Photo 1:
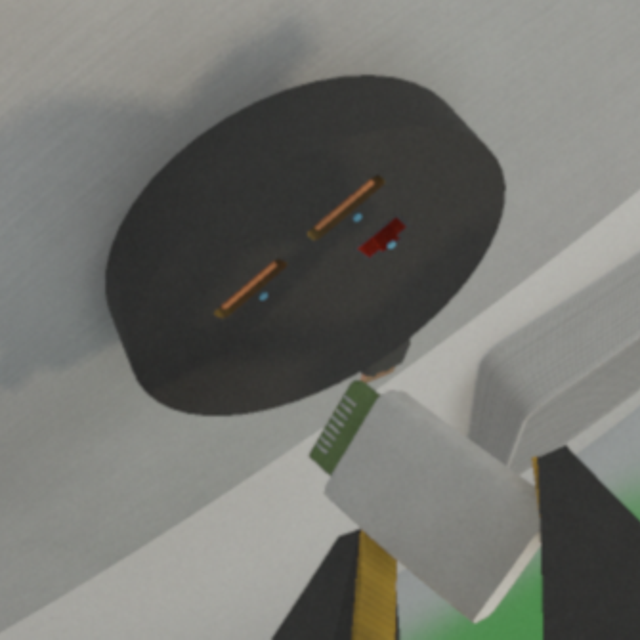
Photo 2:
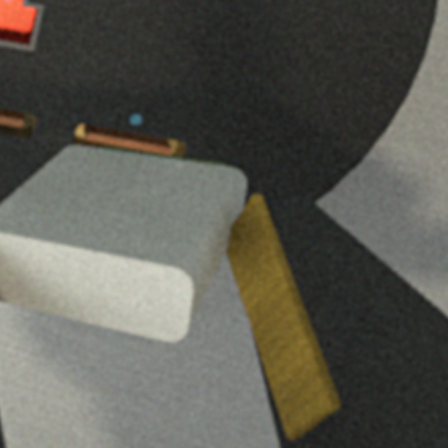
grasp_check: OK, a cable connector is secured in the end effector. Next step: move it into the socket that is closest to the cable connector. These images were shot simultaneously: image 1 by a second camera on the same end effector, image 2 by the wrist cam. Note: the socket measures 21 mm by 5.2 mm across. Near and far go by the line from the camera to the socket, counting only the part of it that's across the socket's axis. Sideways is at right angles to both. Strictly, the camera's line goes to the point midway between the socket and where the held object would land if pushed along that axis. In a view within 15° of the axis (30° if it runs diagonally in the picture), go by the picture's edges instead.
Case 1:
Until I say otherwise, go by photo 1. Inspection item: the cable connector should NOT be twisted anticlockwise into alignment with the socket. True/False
True
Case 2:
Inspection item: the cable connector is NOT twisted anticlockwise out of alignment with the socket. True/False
False
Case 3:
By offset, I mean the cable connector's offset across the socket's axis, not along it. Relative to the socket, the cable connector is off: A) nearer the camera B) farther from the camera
B
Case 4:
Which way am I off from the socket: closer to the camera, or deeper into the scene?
Deeper into the scene.
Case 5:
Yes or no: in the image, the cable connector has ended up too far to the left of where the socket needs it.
No
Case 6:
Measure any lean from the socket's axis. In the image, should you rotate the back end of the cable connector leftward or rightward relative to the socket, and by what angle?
Leftward, 15°
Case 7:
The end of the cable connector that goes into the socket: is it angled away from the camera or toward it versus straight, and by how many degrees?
Away from the camera, 11°
